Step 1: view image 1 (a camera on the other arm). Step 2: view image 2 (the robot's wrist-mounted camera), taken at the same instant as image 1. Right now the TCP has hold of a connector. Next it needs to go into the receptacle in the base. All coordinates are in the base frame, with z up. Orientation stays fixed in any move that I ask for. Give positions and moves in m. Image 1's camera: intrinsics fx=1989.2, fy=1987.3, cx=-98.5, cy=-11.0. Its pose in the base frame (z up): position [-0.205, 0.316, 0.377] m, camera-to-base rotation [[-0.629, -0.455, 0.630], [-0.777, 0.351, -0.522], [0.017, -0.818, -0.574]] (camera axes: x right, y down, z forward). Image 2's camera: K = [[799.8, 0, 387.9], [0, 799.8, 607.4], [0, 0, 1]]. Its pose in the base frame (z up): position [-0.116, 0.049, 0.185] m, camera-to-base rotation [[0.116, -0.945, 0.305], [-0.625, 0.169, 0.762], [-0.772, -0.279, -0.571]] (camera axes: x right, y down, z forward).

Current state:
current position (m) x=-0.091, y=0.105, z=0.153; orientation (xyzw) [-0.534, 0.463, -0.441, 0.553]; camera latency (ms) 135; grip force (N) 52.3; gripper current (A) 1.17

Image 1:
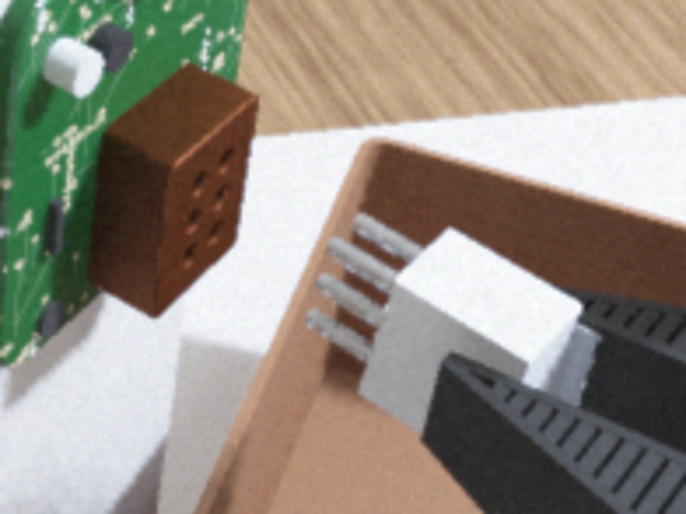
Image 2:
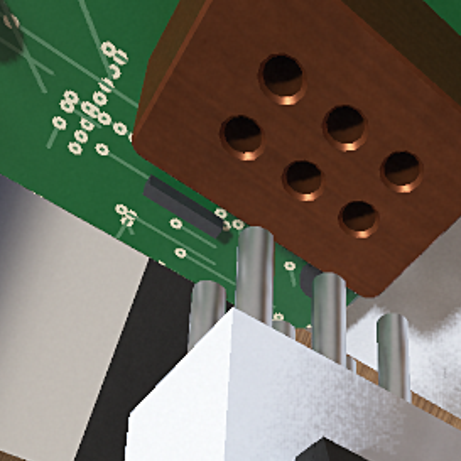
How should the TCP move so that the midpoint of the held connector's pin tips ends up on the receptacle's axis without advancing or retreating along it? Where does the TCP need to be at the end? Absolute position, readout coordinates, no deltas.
x=-0.091, y=0.105, z=0.152
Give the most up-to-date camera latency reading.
135 ms
